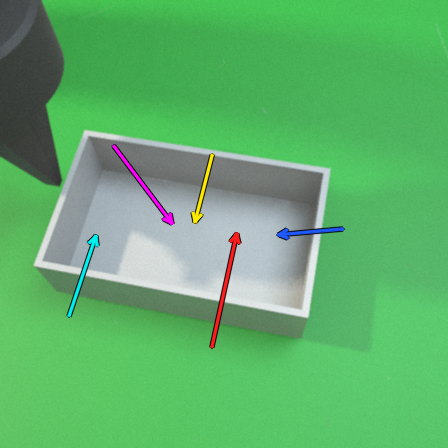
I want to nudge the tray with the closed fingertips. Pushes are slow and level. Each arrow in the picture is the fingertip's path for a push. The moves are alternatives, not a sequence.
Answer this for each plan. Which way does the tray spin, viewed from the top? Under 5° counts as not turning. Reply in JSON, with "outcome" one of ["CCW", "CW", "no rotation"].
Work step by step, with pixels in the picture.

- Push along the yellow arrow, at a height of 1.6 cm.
Center of mass: [190, 236]
Path: [212, 155] to [195, 221]
The line of the push goes through the center of mass.
That leaves almost no lever to turn it.
Answer: {"outcome": "no rotation"}

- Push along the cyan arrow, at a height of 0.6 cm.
Center of mass: [190, 236]
Path: [69, 315] to [95, 236]
Looking along the push, its line passes 7.0 cm left of the center of mass.
Pushing on the left turns it clockwise.
Answer: {"outcome": "CW"}
